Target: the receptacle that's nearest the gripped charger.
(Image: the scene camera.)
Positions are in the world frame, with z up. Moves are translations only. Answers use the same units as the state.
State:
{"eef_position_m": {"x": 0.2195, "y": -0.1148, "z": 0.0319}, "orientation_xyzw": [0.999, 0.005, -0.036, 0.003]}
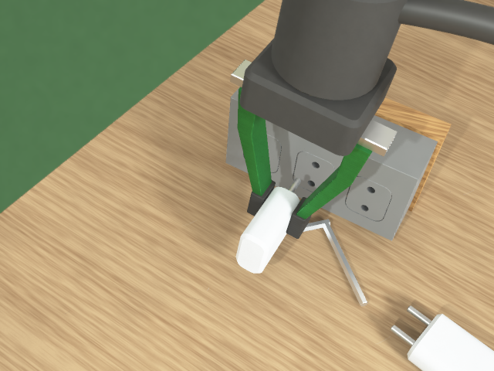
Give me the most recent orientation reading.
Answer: [0.999, 0.005, -0.036, 0.003]
